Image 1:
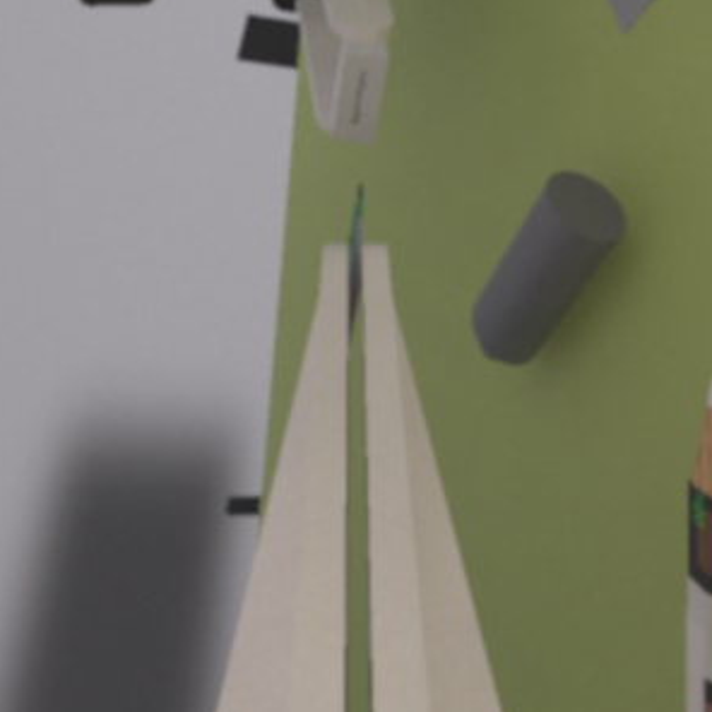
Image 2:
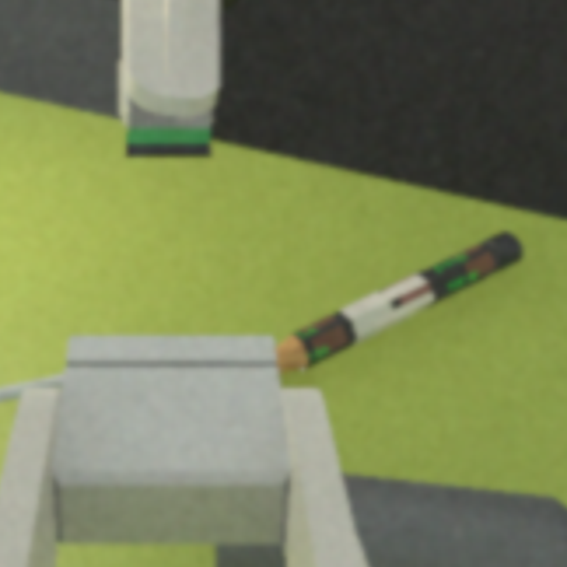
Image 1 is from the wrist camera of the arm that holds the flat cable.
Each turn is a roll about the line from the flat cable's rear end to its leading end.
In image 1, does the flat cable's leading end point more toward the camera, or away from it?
Away
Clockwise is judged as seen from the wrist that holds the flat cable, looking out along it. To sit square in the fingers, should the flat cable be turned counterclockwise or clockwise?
Counterclockwise
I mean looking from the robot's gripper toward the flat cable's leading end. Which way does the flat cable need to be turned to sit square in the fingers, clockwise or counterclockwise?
Counterclockwise
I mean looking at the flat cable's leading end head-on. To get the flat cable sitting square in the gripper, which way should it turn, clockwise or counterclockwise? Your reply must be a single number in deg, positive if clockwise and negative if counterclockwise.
9
